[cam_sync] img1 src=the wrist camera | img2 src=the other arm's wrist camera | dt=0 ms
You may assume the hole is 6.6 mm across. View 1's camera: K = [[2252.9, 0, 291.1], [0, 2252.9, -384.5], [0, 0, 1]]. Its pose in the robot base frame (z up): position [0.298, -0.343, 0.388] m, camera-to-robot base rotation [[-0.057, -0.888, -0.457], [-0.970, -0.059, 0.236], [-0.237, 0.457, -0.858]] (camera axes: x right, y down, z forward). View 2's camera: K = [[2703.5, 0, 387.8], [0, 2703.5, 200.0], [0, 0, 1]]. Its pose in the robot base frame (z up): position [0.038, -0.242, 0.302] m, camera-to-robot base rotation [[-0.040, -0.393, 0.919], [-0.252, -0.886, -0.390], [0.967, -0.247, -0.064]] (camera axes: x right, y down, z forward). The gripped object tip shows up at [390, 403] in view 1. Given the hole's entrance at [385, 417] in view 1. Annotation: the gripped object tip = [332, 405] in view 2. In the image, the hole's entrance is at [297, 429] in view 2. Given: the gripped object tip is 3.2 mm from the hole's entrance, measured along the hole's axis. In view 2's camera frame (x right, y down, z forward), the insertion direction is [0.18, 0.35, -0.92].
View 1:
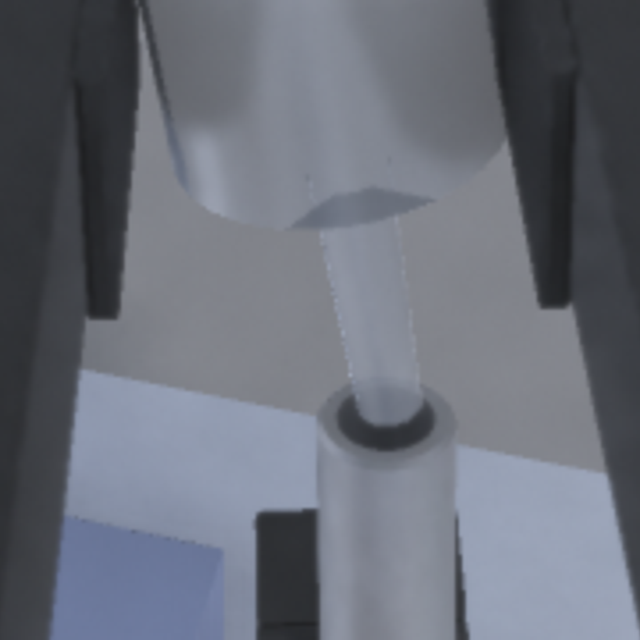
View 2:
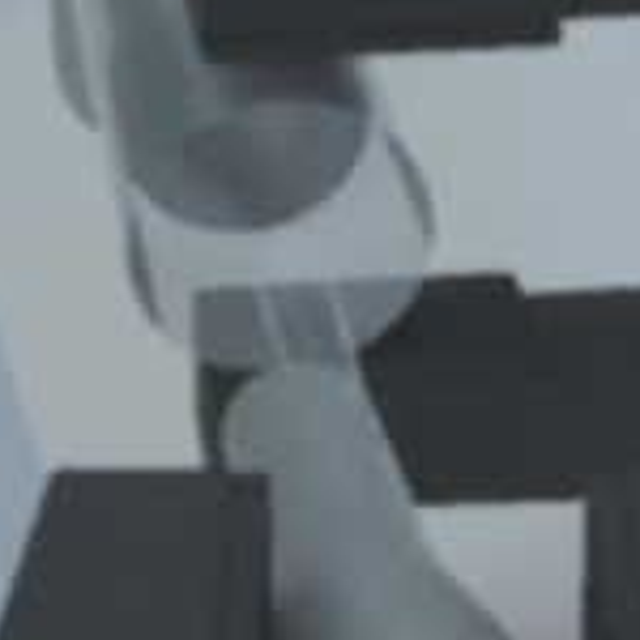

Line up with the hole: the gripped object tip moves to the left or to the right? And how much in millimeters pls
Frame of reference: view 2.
2.5 mm left
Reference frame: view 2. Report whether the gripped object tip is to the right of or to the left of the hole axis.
Right
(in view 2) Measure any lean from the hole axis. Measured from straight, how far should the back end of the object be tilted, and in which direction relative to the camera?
8°, away from the camera
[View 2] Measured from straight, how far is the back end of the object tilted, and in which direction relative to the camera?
8°, toward the camera
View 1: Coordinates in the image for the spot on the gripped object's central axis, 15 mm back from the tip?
[355, 206]
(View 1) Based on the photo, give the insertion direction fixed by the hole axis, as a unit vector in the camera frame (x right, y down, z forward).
[0.02, 0.95, 0.32]
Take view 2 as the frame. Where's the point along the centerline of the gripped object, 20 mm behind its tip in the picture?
[283, 246]
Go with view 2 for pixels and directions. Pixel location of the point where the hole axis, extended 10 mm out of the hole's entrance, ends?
[273, 362]
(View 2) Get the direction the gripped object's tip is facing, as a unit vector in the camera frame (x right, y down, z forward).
[0.19, 0.48, -0.86]
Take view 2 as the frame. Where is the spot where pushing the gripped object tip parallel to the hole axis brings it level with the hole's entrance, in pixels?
[341, 428]
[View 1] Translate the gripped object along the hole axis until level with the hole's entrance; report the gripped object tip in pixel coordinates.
[390, 444]
